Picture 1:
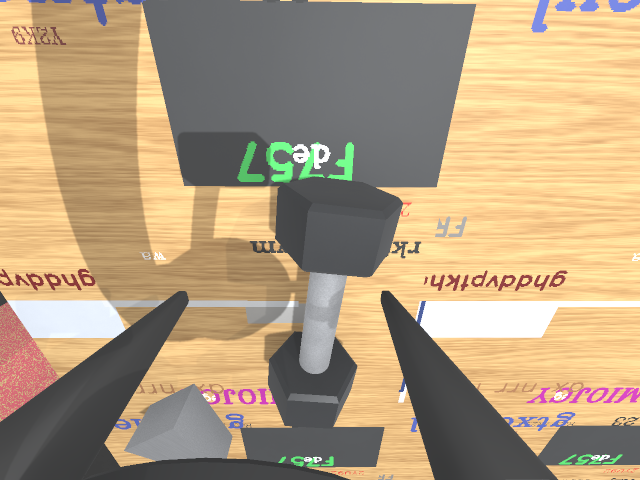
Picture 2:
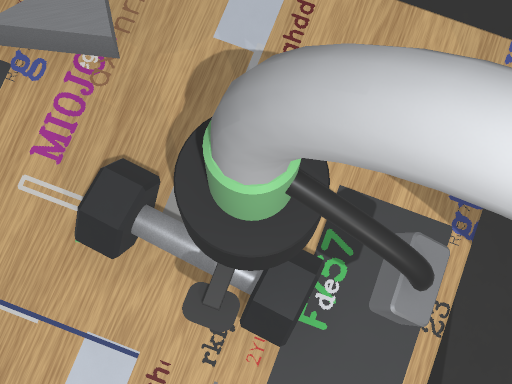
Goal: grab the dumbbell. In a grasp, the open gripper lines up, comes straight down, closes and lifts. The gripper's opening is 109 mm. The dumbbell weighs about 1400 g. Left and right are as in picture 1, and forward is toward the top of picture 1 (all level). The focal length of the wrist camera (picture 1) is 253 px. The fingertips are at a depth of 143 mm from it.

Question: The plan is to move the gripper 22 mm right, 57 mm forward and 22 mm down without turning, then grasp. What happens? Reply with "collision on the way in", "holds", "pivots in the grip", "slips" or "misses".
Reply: slips
